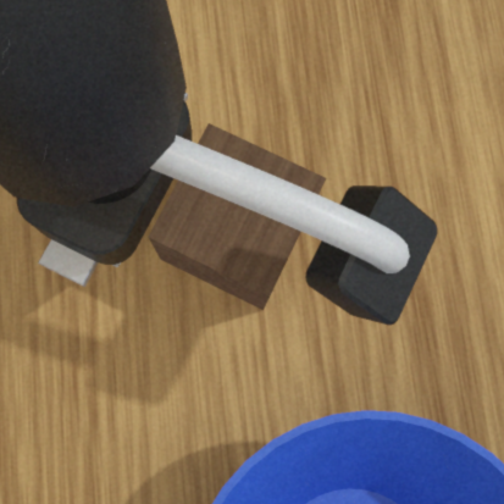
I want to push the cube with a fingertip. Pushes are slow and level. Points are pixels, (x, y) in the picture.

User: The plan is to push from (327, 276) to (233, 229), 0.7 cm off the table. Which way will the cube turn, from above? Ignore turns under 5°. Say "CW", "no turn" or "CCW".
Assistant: no turn
